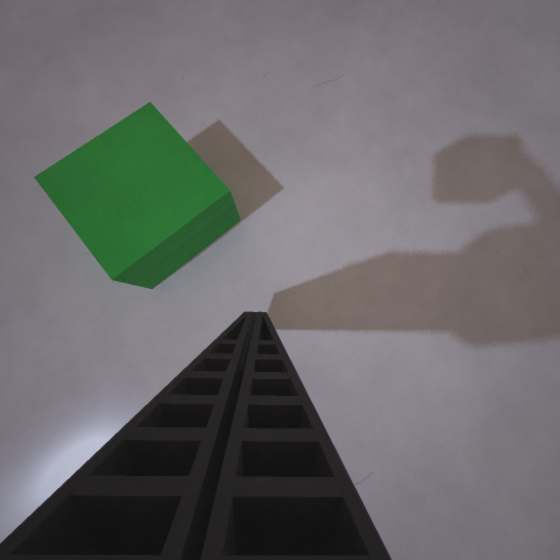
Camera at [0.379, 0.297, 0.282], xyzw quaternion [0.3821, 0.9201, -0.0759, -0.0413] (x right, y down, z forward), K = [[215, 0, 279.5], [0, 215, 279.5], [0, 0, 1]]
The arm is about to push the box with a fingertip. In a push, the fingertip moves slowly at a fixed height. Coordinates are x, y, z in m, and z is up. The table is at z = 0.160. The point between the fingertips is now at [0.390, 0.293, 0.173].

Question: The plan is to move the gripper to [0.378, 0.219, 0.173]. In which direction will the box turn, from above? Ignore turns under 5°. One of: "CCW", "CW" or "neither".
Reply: CCW
